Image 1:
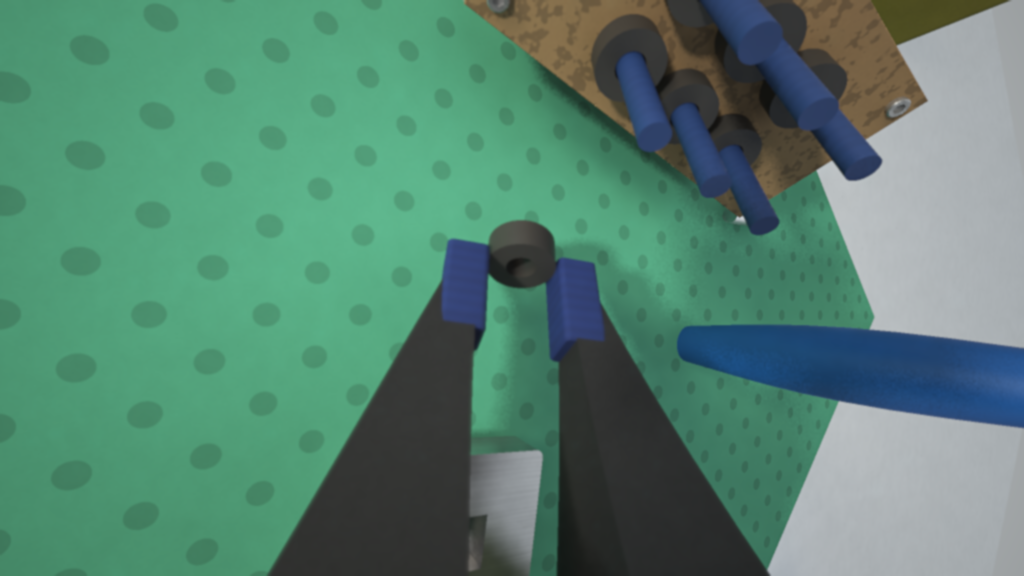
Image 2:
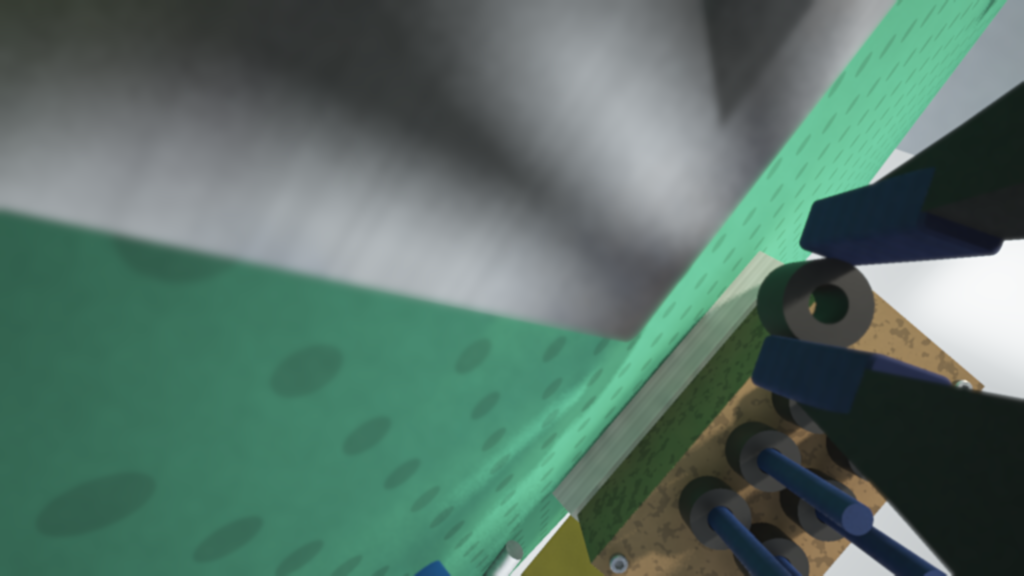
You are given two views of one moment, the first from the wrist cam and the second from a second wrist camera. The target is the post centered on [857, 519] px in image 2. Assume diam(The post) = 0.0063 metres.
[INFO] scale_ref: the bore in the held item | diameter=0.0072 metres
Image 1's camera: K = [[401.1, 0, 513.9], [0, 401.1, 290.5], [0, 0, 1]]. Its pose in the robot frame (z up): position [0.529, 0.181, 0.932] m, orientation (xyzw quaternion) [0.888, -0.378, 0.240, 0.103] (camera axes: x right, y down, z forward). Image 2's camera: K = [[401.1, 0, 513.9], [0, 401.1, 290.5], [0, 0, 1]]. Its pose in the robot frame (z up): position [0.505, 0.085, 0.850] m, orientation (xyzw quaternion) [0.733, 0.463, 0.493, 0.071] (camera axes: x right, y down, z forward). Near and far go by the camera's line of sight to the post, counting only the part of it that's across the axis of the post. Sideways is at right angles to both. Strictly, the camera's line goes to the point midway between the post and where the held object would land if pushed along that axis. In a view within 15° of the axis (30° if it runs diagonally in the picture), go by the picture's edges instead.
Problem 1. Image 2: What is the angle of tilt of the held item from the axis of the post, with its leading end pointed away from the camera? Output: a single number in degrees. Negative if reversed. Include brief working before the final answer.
Leading end at [797, 303]
10 mm back along its center line: [839, 304]
If it were straight, that would be at [838, 305]
The difference has a component of 0.2 px away from the camera
At about 5.89 px/mm, that's 0.2 / 5.89 = 0.0 mm
Its back end leans asin(0.0 / 10) = 0° that way
Final answer: 0
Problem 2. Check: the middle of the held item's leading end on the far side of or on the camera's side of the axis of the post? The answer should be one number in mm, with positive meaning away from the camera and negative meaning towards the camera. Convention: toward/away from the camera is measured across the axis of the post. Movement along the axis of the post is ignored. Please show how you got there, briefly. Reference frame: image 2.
Image 2: leading end at [797, 303], post at [857, 519]
Image 1: leading end at [521, 243], post at [715, 186]
Let g be the gap along the axis, d the offset away from image 2's camera, and s the offset downward in image 2
s ≈ -35.1 mm
In image 2 it looks -23.1 mm out along the axis: 0.72 g + 0.68 d + 0.15 s = -23.1
In image 1 it looks -7.3 mm out along the axis: 0.72 g - 0.41 d + 0.55 s = -7.3
Solving: g = 1.1 mm, d = -27.4 mm
Final answer: -27.4
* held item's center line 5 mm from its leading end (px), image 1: [521, 258]
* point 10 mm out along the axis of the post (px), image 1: [730, 219]
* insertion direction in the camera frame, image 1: [0.00, -0.81, 0.58]
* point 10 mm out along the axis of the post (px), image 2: [907, 552]
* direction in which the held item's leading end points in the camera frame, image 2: [-0.01, 0.03, 1.00]
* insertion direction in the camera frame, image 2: [0.00, 0.00, 1.00]
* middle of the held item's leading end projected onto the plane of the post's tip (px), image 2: [792, 303]
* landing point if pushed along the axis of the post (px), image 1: [521, 239]
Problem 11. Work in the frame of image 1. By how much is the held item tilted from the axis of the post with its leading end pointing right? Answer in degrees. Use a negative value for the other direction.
+1
